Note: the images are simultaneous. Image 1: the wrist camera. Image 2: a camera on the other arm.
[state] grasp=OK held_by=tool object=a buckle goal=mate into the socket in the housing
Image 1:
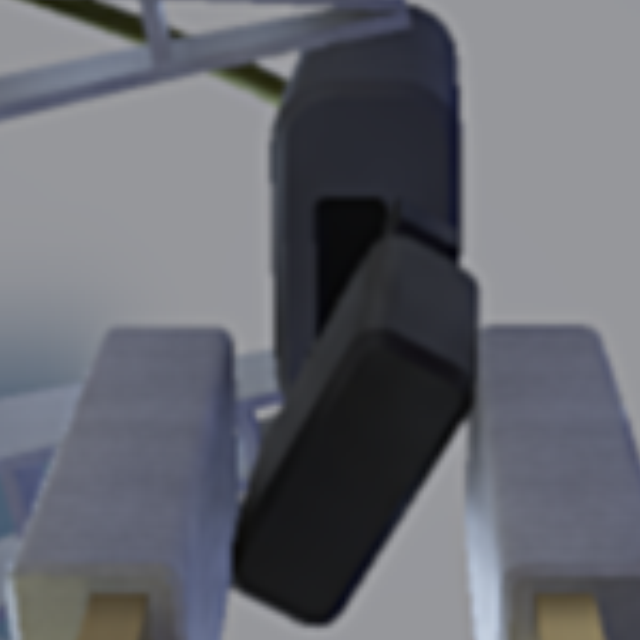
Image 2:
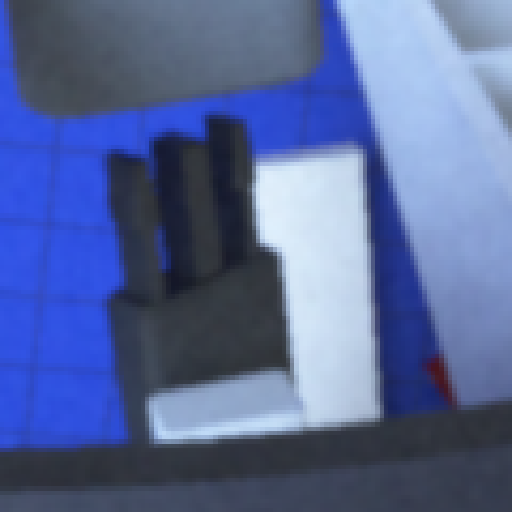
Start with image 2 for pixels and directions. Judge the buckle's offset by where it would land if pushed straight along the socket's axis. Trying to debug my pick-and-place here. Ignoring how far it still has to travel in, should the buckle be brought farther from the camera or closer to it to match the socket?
Closer
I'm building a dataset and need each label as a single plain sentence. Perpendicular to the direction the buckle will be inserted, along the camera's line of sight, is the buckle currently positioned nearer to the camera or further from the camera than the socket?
It is positioned further from the camera.
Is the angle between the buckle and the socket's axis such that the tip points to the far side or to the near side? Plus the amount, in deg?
far side, 2.1 degrees
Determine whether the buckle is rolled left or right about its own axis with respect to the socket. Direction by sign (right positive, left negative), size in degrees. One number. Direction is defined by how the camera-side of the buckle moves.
28.7
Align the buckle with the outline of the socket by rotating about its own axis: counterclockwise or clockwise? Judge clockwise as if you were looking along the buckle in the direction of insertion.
counterclockwise
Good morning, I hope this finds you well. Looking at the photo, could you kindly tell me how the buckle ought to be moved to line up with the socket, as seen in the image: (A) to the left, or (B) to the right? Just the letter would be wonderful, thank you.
A
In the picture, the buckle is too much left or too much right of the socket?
Too much right
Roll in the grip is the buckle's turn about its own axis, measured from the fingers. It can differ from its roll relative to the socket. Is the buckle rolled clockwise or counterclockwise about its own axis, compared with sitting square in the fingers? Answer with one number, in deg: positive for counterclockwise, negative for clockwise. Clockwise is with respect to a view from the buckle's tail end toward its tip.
-28.7
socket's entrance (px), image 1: (351,296)
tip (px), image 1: (383,293)
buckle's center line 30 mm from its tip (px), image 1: (355,433)
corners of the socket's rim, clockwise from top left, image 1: (313,196), (388,196), (388,391), (317,391)
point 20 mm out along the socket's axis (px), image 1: (340,378)
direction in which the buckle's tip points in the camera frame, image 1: [0.07, -0.39, 0.92]
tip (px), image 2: (176,137)
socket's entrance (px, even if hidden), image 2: (147,89)
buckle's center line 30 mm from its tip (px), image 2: (205,354)
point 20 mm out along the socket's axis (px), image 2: (167,243)
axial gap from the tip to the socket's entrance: 8 mm
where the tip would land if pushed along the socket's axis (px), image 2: (169,76)
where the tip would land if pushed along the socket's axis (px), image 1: (385,264)
